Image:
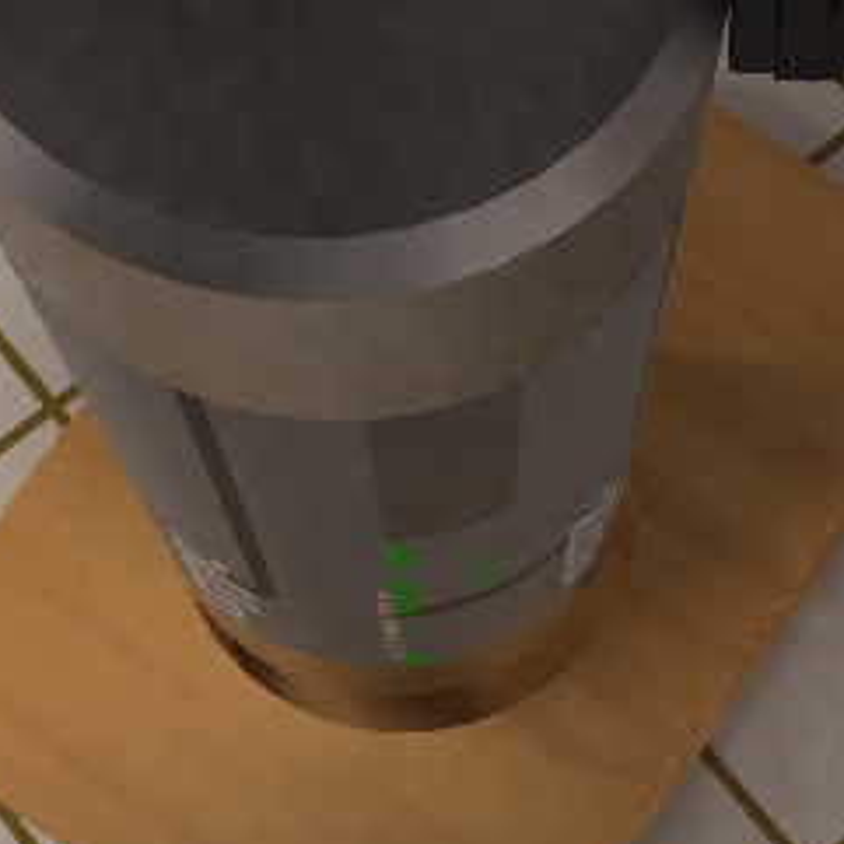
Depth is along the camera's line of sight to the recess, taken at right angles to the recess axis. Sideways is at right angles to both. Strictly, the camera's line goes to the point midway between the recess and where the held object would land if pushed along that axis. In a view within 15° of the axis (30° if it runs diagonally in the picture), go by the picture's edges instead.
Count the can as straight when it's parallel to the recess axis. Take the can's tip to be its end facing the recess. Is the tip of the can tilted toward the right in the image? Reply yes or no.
no
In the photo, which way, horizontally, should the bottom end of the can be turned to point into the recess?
Right
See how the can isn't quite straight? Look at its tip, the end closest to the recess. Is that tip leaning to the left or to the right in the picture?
Left
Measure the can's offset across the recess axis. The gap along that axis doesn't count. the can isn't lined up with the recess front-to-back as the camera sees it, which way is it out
forward, toward the camera
